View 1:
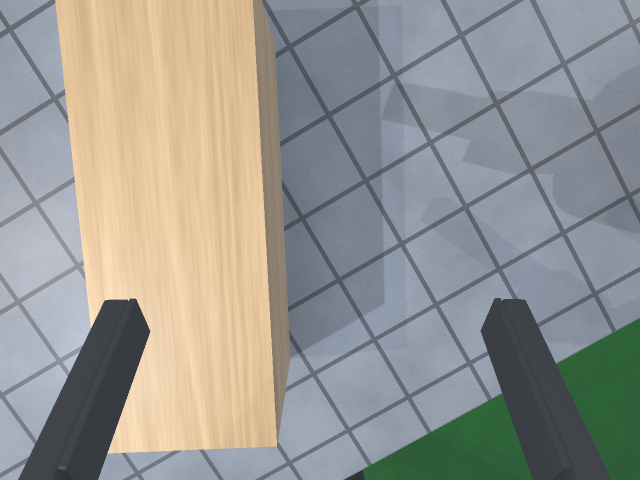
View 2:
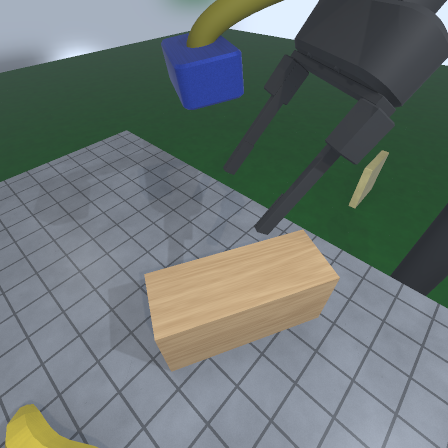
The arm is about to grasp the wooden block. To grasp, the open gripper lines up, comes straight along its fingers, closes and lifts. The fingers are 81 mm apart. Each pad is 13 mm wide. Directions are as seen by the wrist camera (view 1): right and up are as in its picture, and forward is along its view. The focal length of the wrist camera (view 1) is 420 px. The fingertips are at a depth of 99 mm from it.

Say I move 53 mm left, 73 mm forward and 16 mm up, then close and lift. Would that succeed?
Yes
